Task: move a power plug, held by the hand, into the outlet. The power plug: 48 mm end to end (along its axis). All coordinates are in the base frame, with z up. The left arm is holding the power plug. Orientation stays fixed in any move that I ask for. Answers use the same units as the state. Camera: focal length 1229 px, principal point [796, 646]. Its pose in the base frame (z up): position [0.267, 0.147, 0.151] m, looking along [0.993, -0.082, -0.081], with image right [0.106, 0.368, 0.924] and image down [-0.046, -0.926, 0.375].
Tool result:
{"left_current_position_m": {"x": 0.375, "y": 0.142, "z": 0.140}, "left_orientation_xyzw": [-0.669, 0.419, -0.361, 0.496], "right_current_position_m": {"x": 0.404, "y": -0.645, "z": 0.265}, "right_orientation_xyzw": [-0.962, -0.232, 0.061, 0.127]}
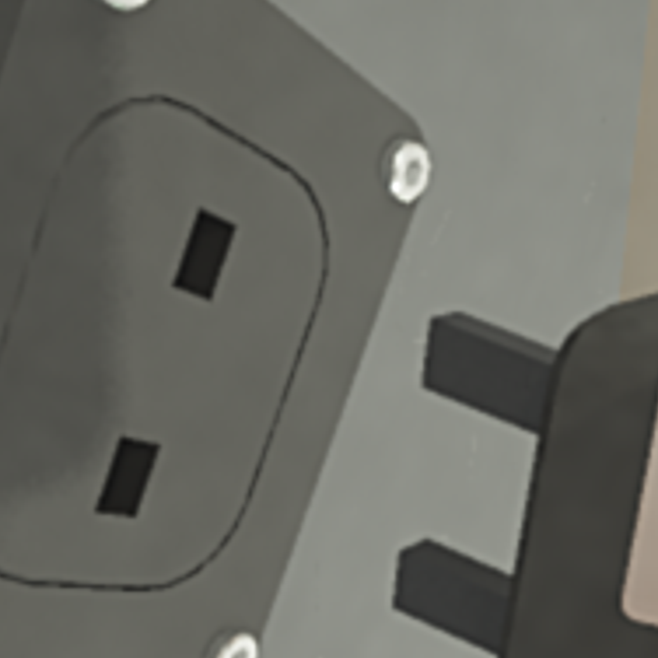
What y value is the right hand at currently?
-0.645 m

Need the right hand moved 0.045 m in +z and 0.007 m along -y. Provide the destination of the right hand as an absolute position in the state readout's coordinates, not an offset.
{"x": 0.404, "y": -0.652, "z": 0.310}

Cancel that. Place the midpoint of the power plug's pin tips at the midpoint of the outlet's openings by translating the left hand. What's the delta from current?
{"x": 0.002, "y": -0.001, "z": -0.027}
